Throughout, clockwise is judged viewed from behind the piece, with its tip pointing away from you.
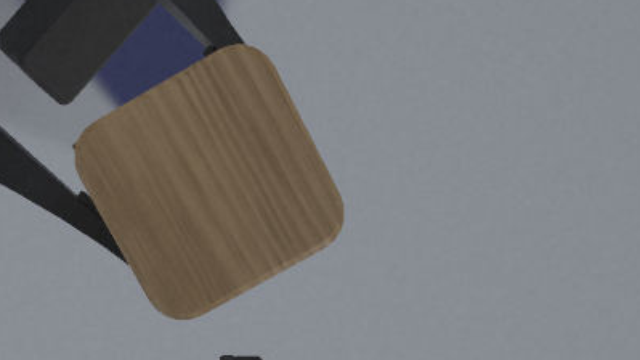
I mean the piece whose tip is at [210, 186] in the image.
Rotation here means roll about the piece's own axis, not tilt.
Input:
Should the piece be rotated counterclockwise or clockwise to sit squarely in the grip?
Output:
Clockwise
